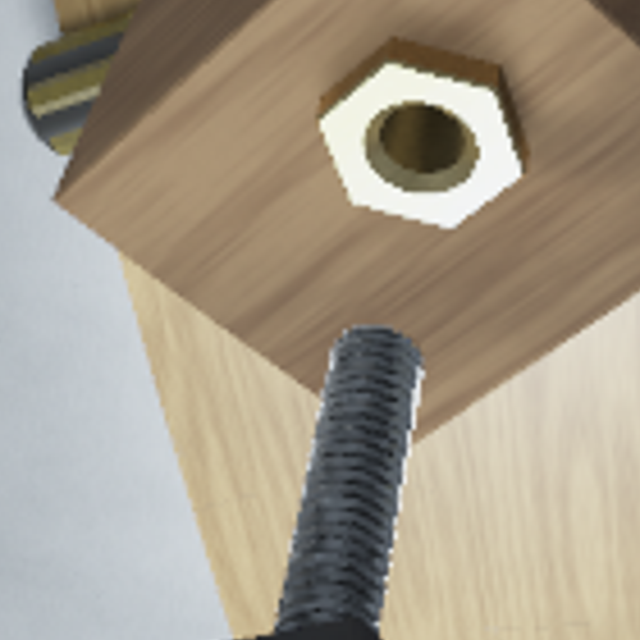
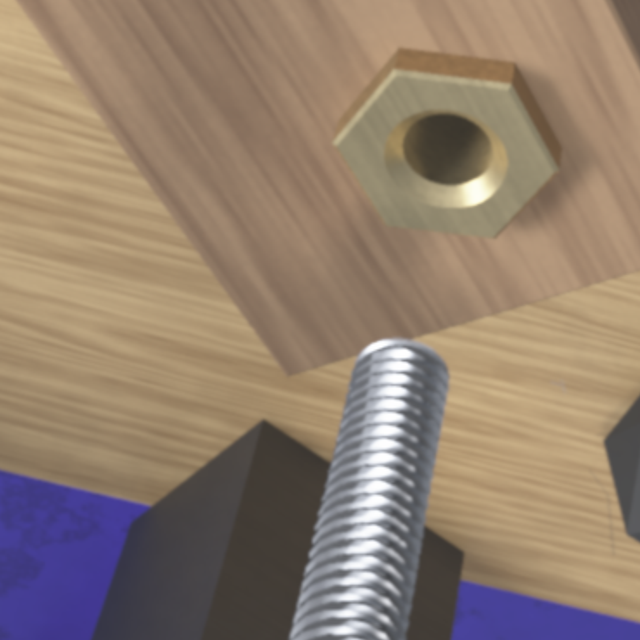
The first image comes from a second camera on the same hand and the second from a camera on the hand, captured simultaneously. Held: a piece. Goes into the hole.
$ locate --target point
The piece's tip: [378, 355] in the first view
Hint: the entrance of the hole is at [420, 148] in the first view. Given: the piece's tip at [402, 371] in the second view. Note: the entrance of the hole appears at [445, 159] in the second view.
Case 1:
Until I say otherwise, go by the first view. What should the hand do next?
It's lined up and straight, so slide it straight in.
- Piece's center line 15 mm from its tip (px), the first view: [353, 486]
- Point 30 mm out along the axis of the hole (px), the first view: [375, 366]
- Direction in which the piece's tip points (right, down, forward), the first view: [-0.01, -0.59, 0.81]
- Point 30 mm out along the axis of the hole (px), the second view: [399, 382]
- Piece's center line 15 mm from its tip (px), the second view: [374, 510]
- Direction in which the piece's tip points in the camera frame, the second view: [0.00, -0.59, 0.80]
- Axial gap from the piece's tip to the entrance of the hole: 29 mm
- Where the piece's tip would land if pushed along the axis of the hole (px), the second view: [445, 159]
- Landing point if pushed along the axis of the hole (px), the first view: [421, 148]
